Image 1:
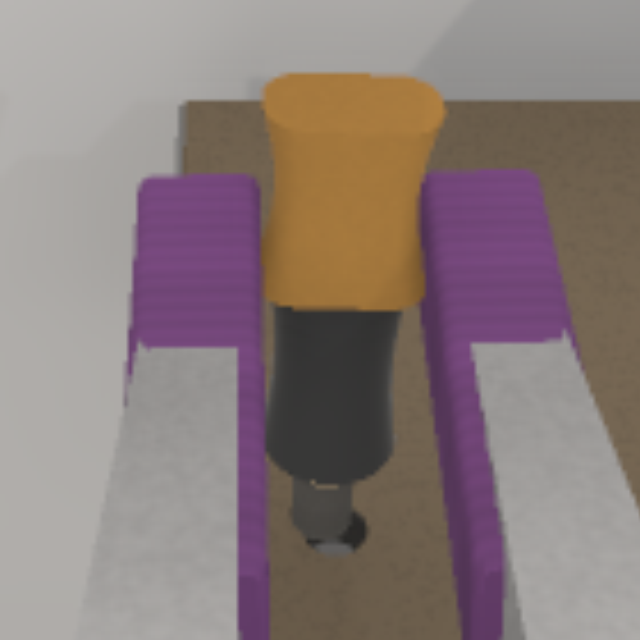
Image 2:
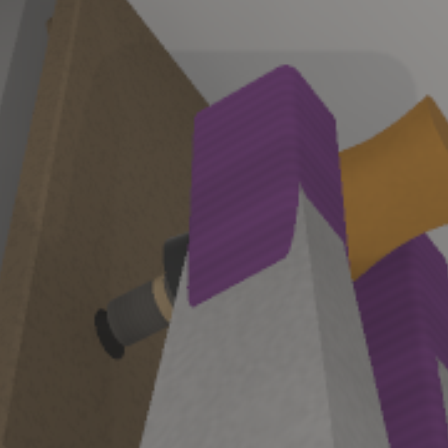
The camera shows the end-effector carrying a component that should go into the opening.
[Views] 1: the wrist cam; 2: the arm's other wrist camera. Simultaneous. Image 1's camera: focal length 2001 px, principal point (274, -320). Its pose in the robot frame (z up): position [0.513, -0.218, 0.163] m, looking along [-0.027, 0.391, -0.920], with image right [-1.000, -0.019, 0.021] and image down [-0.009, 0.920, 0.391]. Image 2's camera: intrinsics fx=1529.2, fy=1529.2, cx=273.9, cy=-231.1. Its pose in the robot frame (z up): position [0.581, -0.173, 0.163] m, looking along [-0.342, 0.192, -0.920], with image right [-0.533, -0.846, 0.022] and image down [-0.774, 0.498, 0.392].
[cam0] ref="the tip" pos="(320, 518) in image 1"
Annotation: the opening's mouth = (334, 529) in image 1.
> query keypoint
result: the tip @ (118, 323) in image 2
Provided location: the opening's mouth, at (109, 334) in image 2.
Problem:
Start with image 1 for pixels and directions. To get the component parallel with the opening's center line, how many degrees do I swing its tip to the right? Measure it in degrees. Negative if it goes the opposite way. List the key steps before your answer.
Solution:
Tip at (320, 518)
30 mm back along its center line: (349, 147)
If it were straight, that would be at (333, 153)
The difference has a component of 15.8 px to the right
At about 16.09 px/mm, that's 15.8 / 16.09 = 1.0 mm
Its tail end leans asin(1.0 / 30) = 2° that way, so its tip points to the left
Answer: 2

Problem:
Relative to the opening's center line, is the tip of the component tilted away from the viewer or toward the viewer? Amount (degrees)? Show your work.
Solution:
Tip at (320, 518)
30 mm back along its center line: (349, 147)
If it were straight, that would be at (333, 153)
The difference has a component of 6.7 px away from the viewer
At about 9.75 px/mm, that's 6.7 / 9.75 = 0.7 mm
Its tail end leans asin(0.7 / 30) = 1° that way, so its tip points toward the viewer
Answer: 1° toward

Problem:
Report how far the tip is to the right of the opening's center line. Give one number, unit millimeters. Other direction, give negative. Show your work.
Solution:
Tip at (320, 518), opening at (334, 529)
Gap along the axis ≈ 1.7 mm
Pushed straight in, it lands at (319, 537)
Its miss has a component of 14.6 px to the left
Scale that way ≈ 14.63 px/mm
Offset = 14.6 / 14.63 = 1.0 mm
Answer: -1.0

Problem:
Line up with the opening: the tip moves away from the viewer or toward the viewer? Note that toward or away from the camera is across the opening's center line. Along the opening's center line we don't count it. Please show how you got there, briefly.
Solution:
Image 1: tip at (320, 518), opening at (334, 529)
Image 2: tip at (118, 323), opening at (109, 334)
Let g be the gap along the axis, d the offset away from image 1's camera, and s the offset to the right in image 1
s ≈ -1.0 mm
In image 1 it looks 0.6 mm out along the axis: 0.7 g + 0.72 d = 0.6
In image 2 it looks 1.0 mm out along the axis: 0.9 g + 0.37 d + 0.23 s = 1.0
Solving: g = 1.7 mm, d = -0.8 mm
Answer: Away
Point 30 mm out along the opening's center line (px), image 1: (349, 168)
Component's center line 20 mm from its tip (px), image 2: (320, 223)
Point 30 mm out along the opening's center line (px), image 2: (407, 180)
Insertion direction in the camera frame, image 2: [-0.85, 0.50, 0.19]
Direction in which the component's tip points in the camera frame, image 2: [-0.86, 0.48, 0.16]
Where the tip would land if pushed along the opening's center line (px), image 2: (102, 332)
